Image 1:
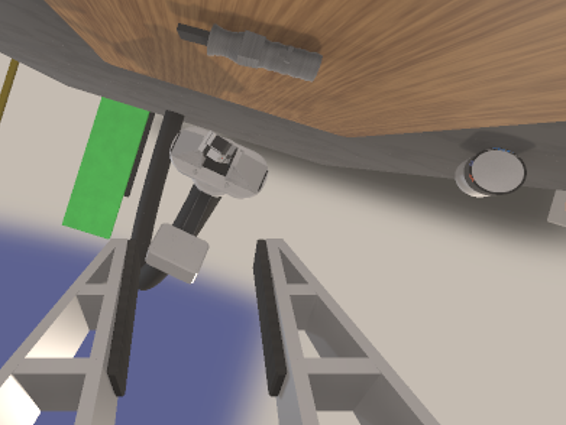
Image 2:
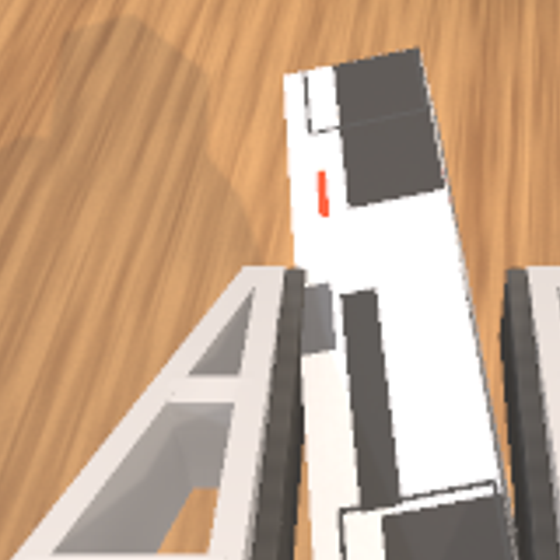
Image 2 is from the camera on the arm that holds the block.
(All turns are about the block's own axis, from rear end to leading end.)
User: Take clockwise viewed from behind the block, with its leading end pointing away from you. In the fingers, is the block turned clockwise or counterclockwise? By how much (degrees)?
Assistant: counterclockwise, 10°
